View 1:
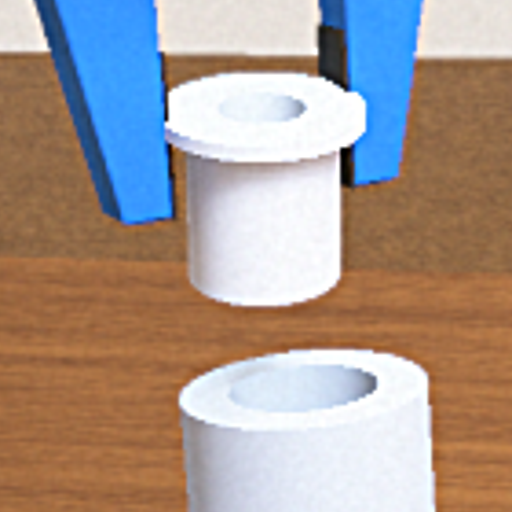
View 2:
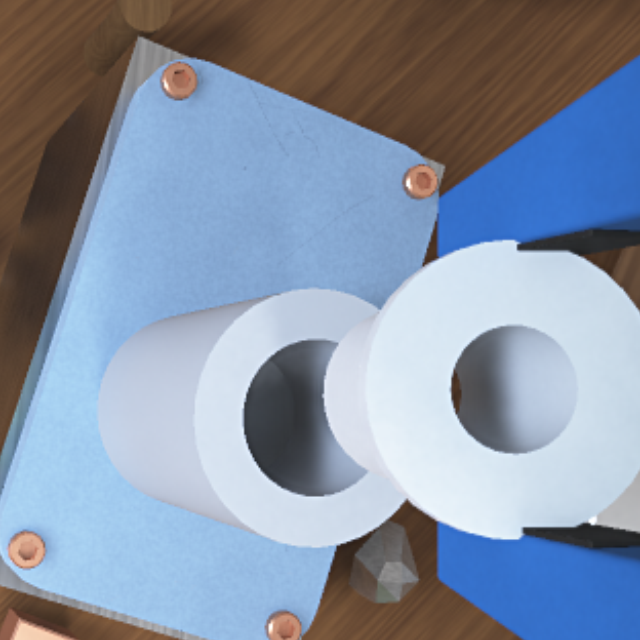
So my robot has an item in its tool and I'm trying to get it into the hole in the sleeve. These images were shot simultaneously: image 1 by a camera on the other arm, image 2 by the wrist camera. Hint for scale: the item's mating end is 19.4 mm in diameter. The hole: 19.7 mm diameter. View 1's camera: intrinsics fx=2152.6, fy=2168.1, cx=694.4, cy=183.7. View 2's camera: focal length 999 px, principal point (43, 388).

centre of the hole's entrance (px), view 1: (304, 387)
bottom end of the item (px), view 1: (264, 273)
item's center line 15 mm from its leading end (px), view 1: (263, 166)
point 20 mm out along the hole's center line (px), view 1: (294, 241)
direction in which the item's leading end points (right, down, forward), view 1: [-0.06, 0.92, 0.38]
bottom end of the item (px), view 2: (410, 394)
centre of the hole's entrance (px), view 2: (316, 417)
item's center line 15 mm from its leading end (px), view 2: (472, 391)
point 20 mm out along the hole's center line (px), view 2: (406, 423)
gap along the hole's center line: 15.6 mm
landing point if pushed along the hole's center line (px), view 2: (340, 393)
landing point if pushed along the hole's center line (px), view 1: (272, 386)

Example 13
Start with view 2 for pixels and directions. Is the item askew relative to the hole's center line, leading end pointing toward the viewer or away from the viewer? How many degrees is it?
10° away

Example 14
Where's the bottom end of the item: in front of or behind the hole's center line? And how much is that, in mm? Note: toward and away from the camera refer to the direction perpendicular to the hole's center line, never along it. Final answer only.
3.2 mm behind

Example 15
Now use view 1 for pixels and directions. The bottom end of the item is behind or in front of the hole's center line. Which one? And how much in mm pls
1.7 mm behind

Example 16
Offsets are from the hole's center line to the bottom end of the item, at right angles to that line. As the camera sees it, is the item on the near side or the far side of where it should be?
the far side
